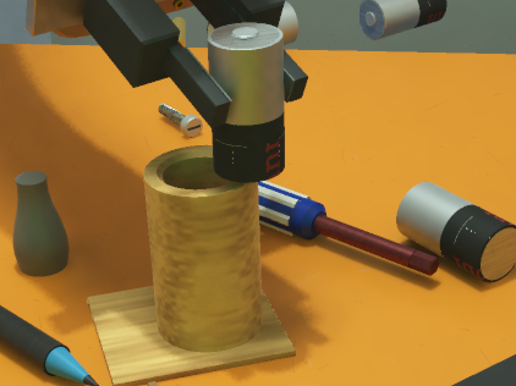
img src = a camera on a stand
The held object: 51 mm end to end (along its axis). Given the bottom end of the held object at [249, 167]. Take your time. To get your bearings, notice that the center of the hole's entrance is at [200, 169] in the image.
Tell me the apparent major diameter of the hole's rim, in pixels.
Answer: 77 px

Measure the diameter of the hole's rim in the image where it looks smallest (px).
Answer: 34 px

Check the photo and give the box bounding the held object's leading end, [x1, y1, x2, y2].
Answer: [213, 151, 284, 183]

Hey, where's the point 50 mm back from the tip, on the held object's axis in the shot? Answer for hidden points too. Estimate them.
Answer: [245, 35]

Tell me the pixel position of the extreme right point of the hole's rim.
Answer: [238, 167]

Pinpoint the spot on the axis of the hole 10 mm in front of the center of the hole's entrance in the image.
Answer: [198, 144]

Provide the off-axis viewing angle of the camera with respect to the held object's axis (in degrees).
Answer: 63.5°

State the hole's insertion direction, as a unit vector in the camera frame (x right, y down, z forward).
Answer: [0.06, 0.84, 0.54]

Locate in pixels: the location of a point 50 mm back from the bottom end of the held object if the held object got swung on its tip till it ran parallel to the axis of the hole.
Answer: [244, 34]

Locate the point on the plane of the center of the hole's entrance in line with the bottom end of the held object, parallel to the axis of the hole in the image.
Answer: [249, 174]

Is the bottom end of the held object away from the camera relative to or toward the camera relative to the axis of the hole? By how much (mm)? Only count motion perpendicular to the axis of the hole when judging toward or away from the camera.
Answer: toward, 6 mm
